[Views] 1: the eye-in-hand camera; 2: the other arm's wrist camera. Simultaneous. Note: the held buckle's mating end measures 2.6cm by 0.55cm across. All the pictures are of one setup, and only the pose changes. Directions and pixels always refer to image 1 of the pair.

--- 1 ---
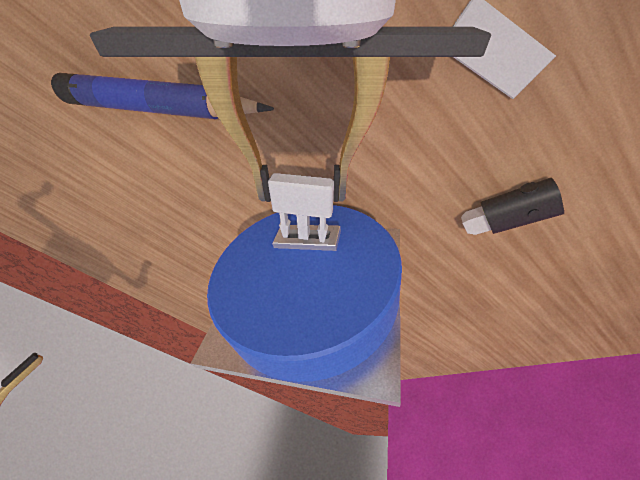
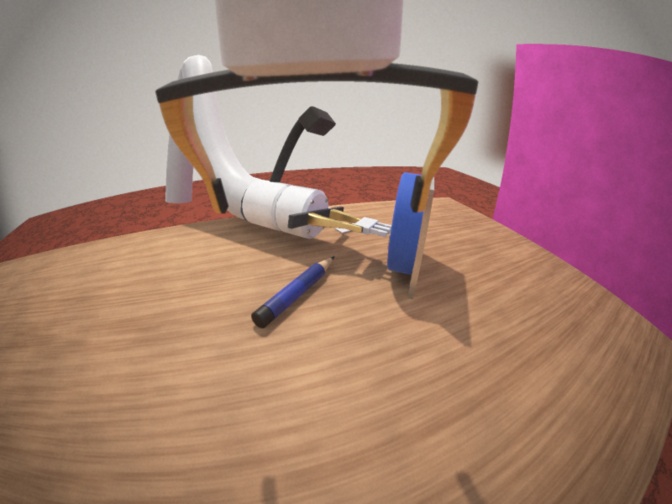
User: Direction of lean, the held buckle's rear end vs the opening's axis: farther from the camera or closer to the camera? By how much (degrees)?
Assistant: closer, 4°
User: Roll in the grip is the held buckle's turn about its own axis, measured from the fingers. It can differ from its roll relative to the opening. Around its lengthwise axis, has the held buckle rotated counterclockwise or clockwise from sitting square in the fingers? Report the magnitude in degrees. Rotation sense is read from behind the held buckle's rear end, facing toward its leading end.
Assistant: clockwise, 10°
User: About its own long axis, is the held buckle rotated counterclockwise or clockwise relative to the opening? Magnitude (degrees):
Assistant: counterclockwise, 2°
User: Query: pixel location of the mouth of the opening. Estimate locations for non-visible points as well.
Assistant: (306, 234)
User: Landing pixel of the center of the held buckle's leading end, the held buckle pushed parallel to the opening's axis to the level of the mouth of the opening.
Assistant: (305, 239)
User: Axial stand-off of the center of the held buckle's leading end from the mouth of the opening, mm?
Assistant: 2 mm

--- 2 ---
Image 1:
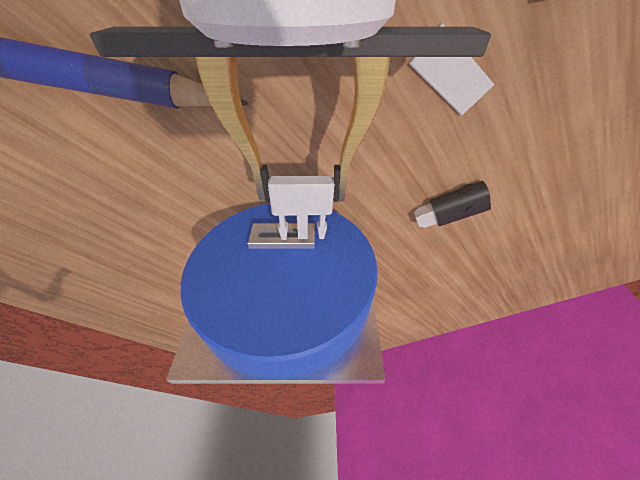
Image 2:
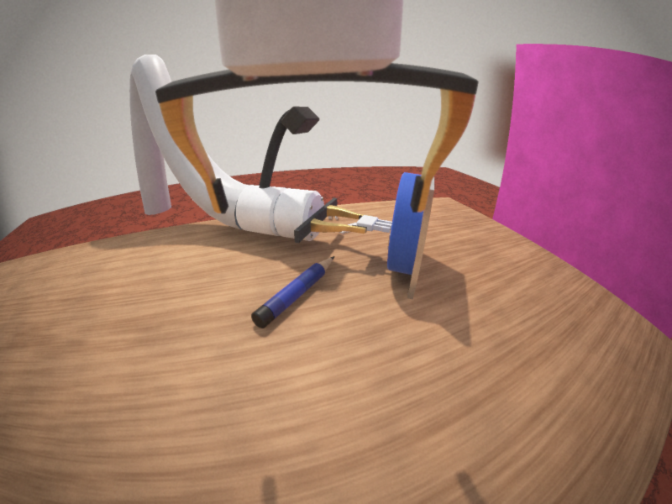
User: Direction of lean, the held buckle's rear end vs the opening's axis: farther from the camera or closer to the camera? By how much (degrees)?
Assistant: 0°
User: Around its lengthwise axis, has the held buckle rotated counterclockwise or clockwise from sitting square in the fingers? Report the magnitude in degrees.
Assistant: counterclockwise, 3°
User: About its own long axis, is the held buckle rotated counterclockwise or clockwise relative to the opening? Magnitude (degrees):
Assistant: counterclockwise, 3°
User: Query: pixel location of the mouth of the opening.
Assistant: (282, 232)
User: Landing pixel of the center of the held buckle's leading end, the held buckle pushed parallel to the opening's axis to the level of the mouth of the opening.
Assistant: (303, 238)
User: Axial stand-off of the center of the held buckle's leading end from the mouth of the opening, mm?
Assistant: 2 mm

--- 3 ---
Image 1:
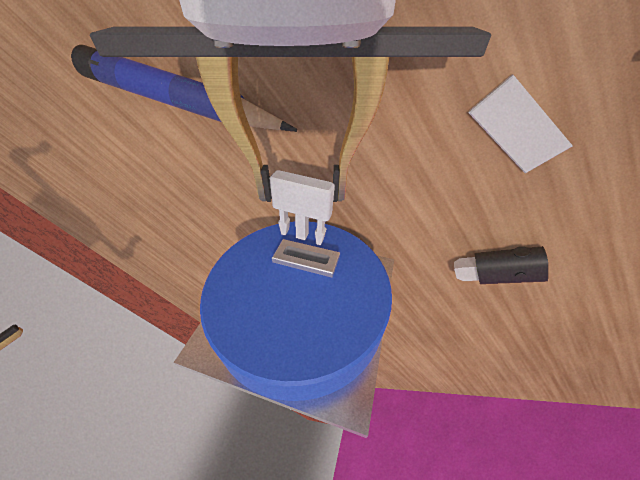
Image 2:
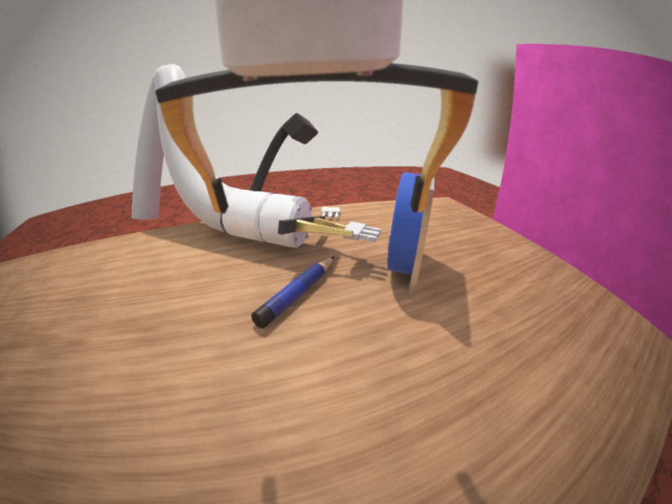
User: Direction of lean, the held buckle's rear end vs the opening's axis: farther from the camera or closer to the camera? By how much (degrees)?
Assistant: closer, 1°
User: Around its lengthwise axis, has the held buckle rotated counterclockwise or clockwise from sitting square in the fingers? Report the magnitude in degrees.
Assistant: clockwise, 19°
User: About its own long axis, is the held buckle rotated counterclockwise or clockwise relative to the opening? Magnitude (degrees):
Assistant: clockwise, 1°
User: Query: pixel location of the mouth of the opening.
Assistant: (306, 254)
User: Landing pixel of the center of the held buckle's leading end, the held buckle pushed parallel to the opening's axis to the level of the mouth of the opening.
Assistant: (303, 251)
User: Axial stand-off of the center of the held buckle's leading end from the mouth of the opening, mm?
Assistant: 13 mm

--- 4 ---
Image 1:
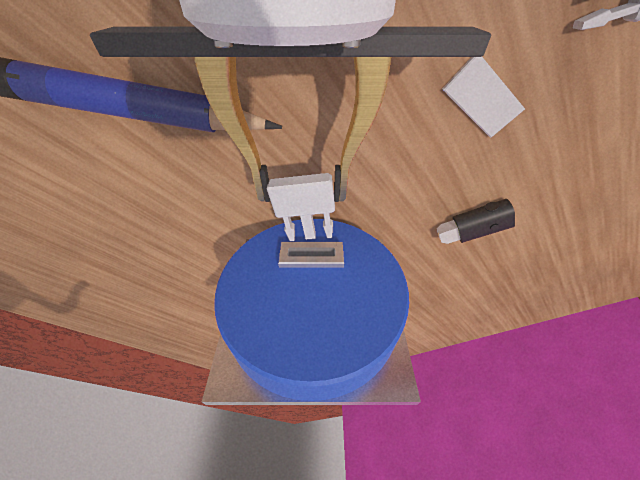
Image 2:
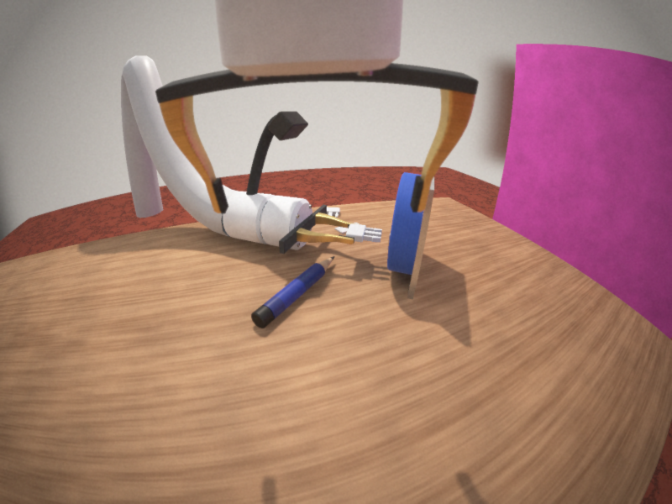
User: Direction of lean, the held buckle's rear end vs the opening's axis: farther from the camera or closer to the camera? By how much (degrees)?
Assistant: 0°
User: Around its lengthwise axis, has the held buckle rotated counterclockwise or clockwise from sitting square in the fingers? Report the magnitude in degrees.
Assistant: 0°
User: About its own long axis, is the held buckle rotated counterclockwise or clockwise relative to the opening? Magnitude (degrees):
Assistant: 0°
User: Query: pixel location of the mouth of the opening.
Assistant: (311, 251)
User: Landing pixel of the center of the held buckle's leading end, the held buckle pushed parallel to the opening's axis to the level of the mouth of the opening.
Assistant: (311, 248)
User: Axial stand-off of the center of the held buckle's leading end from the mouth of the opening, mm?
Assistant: 11 mm

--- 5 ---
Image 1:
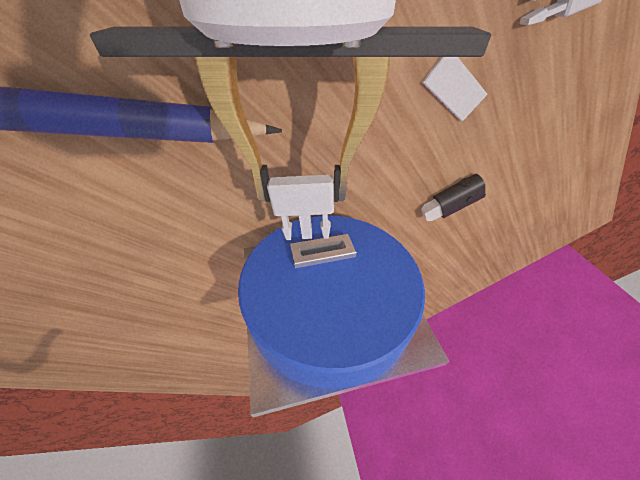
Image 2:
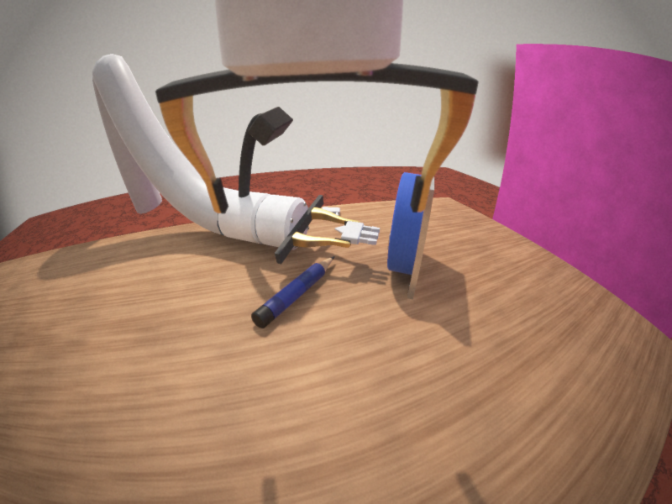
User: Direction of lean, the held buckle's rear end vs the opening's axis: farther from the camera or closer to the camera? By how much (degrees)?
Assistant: closer, 1°
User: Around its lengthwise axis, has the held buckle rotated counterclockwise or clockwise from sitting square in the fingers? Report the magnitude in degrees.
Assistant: 0°
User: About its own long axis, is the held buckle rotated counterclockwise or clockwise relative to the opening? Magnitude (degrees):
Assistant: clockwise, 13°
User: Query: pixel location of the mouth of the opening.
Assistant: (322, 247)
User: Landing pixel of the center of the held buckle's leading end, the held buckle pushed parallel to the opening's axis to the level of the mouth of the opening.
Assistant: (308, 250)
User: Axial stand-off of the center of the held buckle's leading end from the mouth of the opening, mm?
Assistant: 13 mm
